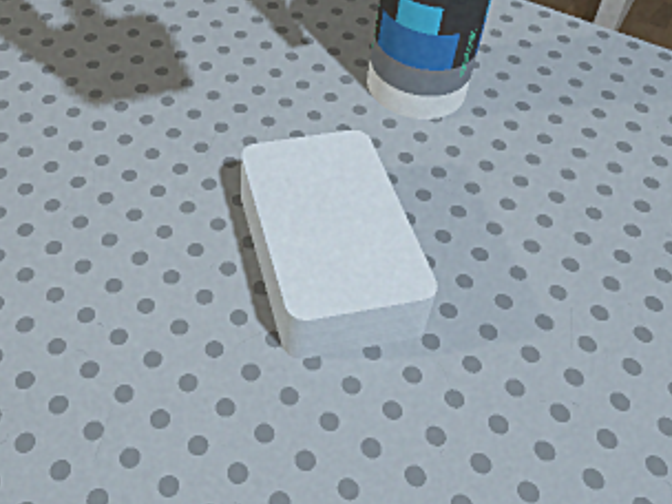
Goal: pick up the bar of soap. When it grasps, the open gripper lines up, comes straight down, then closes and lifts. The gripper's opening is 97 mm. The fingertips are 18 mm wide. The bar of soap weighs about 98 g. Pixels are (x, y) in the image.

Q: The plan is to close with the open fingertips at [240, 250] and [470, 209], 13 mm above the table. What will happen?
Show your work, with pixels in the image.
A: Way in: clear.
The fingers overlap it by 12 mm from their tips.
Width at the pads: 55 mm
Once gripped, the pads press on it head-on.
Weight: about 98 g
Center of mass: [329, 235], 0 mm horizontally from the middle of where it's gripped
The pads can hold that.
Answer: It's held firmly, and lifts cleanly.
